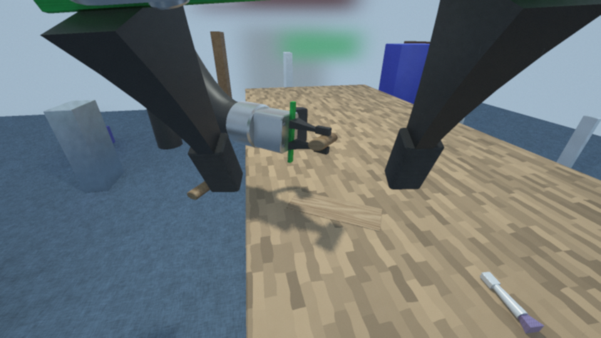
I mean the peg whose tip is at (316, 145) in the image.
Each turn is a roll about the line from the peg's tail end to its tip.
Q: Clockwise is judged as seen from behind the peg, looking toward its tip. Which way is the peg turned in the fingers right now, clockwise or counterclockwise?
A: Clockwise

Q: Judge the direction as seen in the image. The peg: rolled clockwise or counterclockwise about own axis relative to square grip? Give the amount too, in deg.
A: 13 deg counterclockwise

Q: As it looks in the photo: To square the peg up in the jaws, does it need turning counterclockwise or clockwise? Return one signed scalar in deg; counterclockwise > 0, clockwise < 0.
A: -13

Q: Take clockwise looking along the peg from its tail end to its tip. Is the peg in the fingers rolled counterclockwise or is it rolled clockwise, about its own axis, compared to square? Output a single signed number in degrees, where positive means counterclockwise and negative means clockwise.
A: -13
